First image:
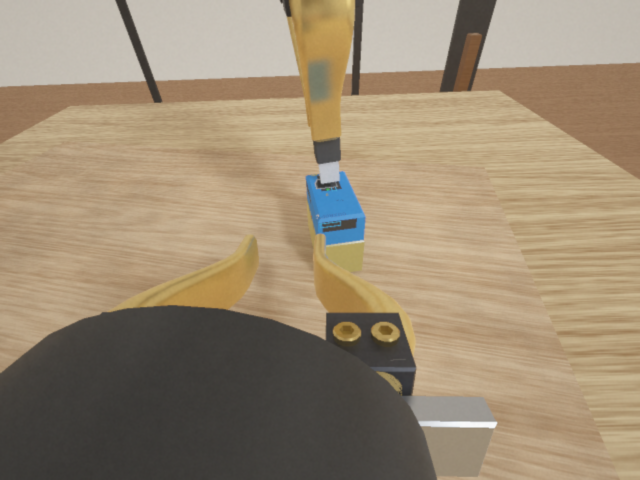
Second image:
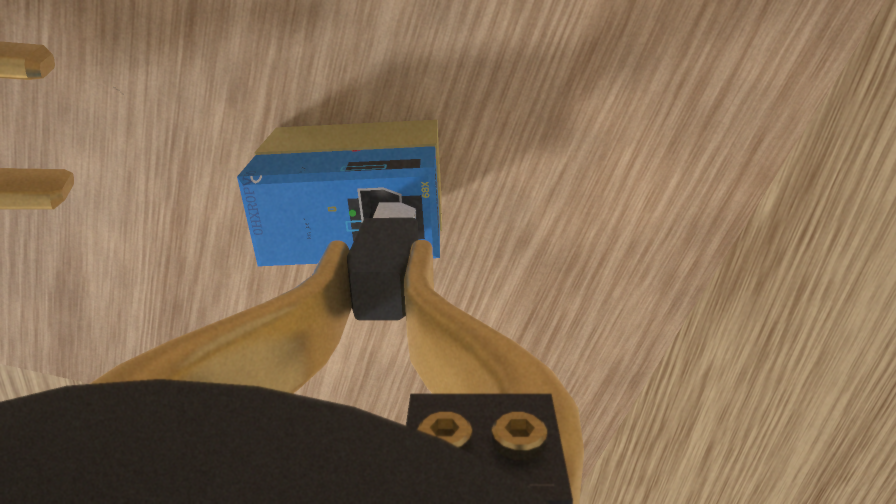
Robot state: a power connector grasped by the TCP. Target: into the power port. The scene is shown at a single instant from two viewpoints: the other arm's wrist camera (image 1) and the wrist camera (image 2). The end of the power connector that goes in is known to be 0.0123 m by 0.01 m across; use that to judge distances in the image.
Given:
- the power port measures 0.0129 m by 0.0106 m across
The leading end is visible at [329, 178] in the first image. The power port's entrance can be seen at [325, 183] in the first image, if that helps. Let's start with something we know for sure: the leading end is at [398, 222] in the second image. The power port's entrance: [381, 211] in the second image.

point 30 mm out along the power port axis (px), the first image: [324, 139]
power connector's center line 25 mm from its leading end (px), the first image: [326, 143]
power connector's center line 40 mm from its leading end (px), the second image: [378, 290]
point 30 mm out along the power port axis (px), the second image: [370, 264]
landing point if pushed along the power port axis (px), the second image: [398, 221]
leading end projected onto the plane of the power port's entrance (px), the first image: [329, 179]

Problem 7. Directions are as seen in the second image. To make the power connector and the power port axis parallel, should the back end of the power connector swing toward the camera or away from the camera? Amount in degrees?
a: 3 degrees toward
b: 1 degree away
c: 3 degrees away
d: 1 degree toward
c

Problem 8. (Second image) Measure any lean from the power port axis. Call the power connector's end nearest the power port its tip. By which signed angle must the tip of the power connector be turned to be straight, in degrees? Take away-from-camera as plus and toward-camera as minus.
-3°

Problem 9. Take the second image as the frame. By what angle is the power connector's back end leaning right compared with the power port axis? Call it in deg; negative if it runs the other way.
-3

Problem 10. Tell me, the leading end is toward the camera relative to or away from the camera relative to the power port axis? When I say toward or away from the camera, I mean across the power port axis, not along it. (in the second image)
away

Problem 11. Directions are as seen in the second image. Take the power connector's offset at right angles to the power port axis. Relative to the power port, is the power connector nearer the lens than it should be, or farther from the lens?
Farther

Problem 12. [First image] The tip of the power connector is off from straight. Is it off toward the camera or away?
away

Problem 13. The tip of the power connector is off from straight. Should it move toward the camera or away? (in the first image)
toward
